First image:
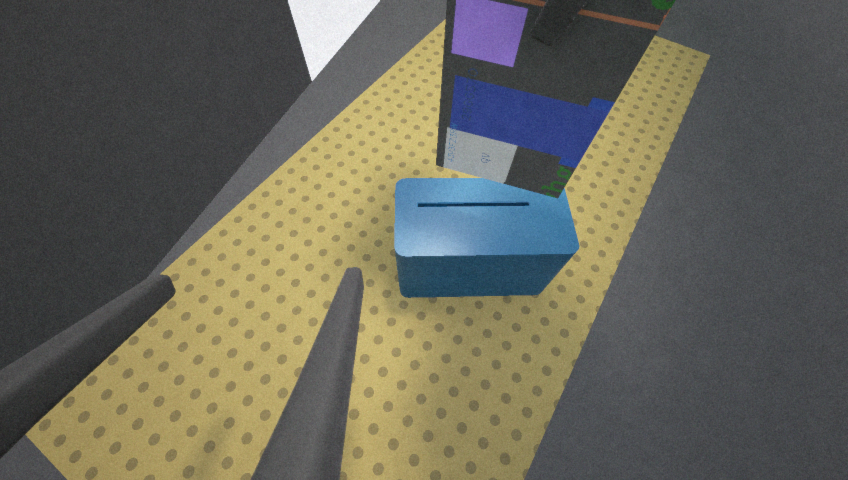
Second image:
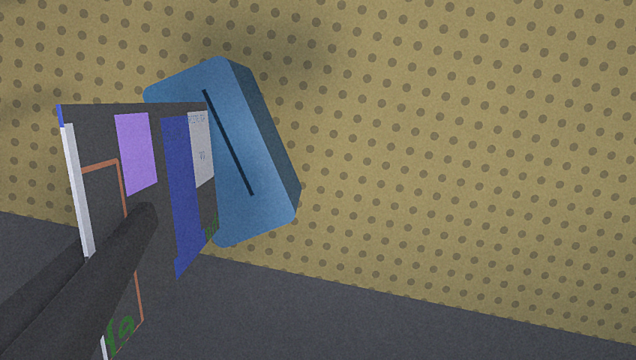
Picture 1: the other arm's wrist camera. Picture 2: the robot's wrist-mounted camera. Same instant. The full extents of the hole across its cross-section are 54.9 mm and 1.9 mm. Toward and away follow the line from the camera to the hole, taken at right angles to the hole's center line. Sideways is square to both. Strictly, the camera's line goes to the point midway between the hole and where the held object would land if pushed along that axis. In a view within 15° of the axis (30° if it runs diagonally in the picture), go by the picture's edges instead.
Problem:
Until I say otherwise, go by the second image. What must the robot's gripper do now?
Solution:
Turn the held component 19.9° anticlockwise, as seen from its tail end. Shift the held component 0.0055 m toward the top of the picture and 0.0044 m toward the viewer. Then slide it straight in.
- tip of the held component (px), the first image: [495, 181]
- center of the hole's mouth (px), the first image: [473, 204]
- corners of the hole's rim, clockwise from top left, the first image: [418, 203], [527, 202], [528, 205], [419, 206]
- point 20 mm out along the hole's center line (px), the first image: [480, 178]
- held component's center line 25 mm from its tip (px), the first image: [509, 137]
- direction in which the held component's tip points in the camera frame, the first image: [-0.03, 0.46, 0.89]
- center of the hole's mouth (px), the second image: [228, 144]
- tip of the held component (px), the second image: [212, 166]
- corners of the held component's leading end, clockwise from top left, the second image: [204, 105], [206, 105], [219, 224], [217, 224]
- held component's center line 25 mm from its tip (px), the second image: [191, 179]
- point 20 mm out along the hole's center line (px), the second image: [216, 149]
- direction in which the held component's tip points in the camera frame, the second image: [0.02, -0.21, 0.98]
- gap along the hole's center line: 0.0227 m
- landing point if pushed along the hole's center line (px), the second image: [226, 158]
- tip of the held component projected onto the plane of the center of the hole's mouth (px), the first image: [486, 210]
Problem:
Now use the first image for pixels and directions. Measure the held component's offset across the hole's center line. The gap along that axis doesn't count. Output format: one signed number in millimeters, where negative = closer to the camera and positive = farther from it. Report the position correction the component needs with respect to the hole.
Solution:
1.9
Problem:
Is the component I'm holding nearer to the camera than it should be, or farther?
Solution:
It's nearer than it should be.
